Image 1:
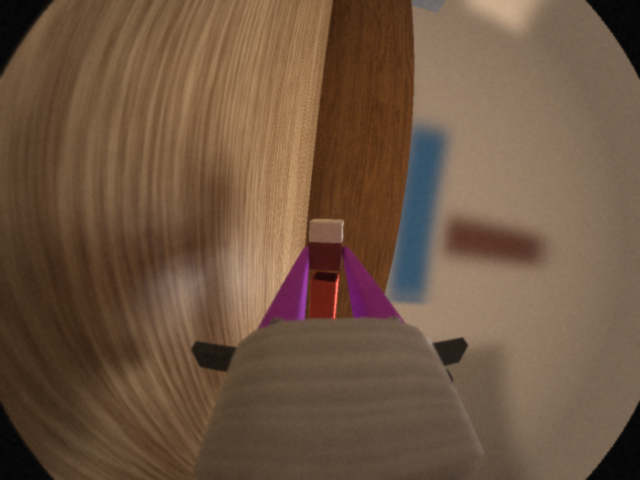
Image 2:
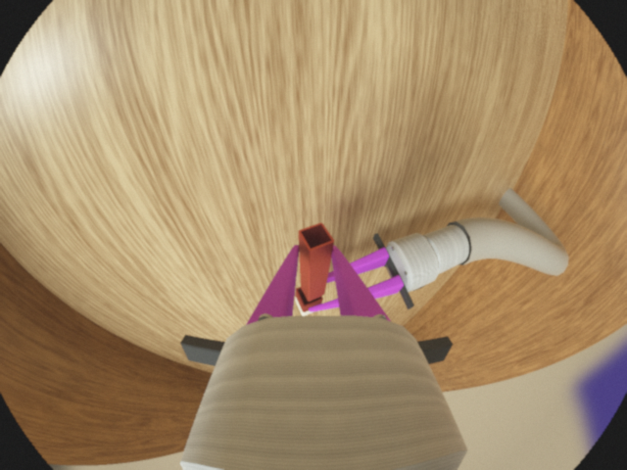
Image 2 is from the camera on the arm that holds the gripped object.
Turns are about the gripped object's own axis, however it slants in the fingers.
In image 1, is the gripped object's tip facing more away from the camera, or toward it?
Toward

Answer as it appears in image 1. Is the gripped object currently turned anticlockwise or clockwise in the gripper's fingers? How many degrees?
Clockwise, 27 degrees
